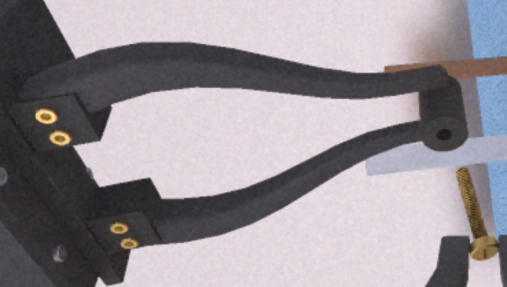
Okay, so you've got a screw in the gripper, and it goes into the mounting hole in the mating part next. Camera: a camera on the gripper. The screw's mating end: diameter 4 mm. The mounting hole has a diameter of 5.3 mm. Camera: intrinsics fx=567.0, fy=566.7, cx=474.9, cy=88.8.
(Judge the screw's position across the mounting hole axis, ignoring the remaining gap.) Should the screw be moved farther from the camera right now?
Yes
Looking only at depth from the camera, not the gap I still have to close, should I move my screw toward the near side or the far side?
Toward the far side.
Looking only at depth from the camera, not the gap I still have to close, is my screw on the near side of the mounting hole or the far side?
It's on the near side.
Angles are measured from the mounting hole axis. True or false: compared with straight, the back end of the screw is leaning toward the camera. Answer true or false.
false
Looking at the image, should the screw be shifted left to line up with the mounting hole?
Yes
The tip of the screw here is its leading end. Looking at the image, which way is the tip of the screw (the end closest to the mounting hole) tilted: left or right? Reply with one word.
left
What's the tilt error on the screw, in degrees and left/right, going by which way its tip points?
7° left
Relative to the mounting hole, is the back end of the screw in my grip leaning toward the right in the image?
Yes
